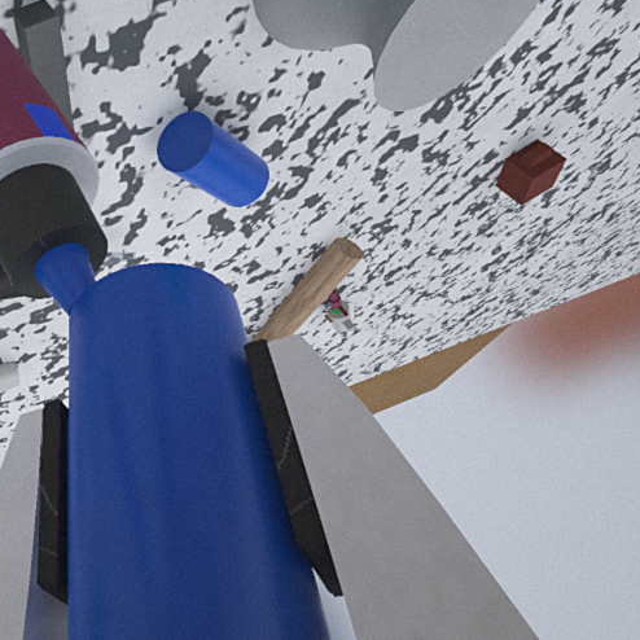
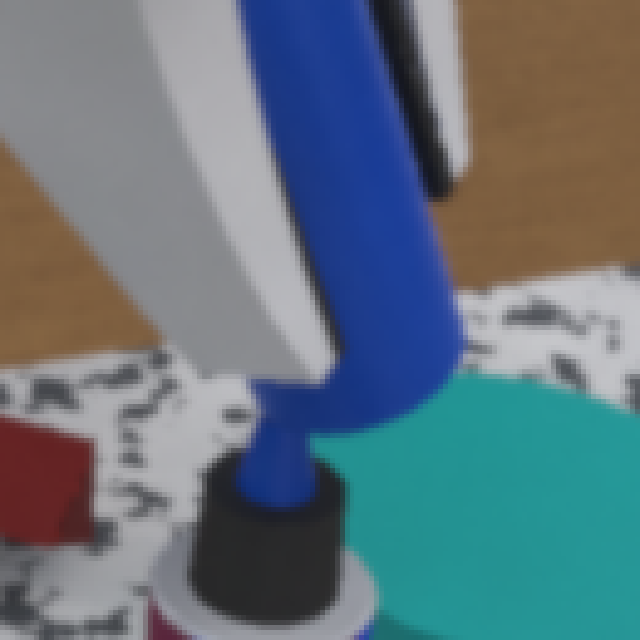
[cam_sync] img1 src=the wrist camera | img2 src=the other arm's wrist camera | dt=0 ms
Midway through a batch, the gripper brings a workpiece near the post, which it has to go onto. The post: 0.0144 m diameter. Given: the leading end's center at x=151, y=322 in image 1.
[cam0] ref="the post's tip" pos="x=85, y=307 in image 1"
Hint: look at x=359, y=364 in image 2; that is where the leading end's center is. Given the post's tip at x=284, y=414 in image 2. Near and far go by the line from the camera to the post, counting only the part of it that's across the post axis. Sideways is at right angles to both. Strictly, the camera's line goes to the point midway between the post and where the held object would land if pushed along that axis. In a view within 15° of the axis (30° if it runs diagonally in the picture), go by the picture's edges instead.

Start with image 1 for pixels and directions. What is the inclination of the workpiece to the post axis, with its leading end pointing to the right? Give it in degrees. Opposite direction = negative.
+19
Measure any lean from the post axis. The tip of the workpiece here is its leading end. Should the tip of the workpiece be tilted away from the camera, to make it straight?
No
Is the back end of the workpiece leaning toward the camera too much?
Yes
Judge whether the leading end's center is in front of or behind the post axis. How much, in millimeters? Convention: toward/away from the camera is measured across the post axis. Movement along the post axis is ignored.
3.5 mm behind
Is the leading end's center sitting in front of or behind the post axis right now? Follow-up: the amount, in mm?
3.5 mm behind
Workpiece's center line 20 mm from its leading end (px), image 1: x=173, y=483
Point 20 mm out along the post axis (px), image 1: x=171, y=462
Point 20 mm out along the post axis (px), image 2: x=310, y=200
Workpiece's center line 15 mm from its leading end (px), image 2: x=307, y=221
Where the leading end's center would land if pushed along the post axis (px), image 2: x=353, y=405
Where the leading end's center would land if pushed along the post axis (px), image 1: x=135, y=296
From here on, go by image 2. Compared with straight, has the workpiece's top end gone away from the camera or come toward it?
Toward
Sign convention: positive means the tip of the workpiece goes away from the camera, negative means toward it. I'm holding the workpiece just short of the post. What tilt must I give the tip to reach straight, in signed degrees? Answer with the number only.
-9
